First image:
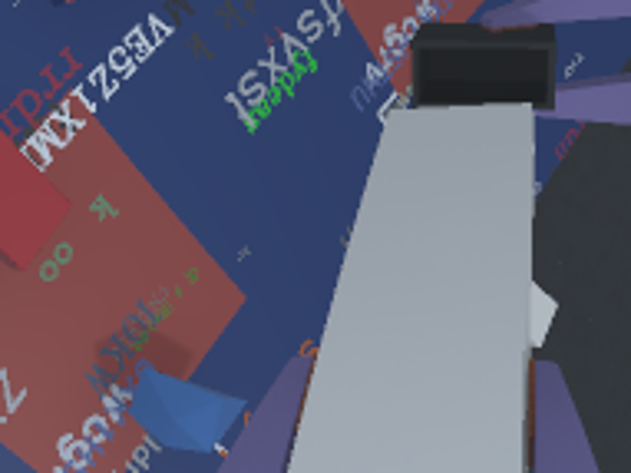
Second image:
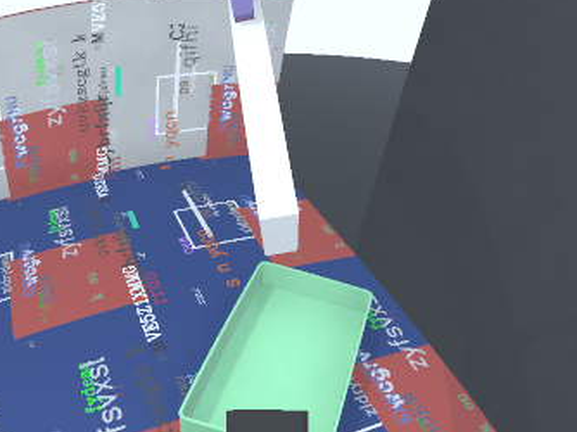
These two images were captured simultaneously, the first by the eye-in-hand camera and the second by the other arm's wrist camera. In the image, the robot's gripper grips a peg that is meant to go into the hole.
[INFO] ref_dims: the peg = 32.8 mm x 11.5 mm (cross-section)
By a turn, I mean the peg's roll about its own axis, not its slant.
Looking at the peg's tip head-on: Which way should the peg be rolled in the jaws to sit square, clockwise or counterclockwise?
counterclockwise
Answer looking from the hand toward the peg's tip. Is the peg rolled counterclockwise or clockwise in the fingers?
counterclockwise
